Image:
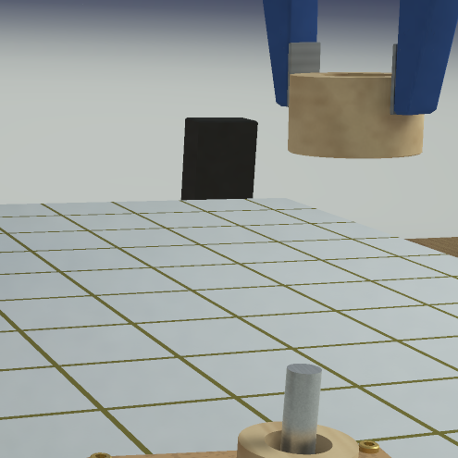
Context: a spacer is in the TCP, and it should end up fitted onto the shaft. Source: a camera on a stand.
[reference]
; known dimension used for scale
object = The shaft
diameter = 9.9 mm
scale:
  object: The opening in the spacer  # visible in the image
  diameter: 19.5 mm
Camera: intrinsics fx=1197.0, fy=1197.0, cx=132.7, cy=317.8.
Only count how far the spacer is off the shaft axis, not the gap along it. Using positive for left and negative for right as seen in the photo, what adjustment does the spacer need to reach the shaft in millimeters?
+8.3 mm
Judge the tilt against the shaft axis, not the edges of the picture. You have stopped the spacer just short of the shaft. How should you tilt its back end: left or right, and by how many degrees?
Right, 3°
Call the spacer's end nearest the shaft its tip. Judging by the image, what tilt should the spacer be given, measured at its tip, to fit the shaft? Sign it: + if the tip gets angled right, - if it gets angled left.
-3°
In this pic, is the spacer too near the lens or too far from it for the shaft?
Too near
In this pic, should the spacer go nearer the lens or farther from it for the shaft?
Farther
